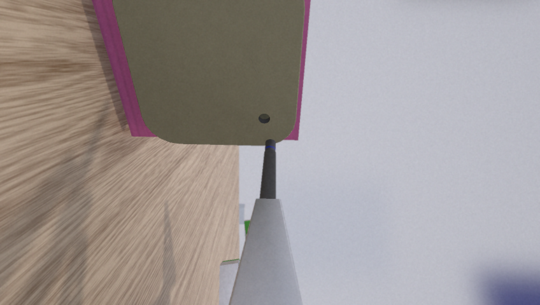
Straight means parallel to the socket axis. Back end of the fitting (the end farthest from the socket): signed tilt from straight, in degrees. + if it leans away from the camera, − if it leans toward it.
18°
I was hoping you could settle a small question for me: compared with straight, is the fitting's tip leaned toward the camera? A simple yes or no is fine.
Yes
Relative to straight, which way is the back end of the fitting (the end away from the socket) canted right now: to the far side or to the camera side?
Far side
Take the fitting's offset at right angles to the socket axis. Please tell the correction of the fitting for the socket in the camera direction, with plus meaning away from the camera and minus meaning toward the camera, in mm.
-6.8 mm
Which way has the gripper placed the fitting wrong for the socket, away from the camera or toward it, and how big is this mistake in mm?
Away from the camera, 6.8 mm.
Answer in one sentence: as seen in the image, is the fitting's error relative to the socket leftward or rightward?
Its error is rightward.
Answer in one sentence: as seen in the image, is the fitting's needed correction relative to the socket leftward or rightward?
Its needed correction is leftward.
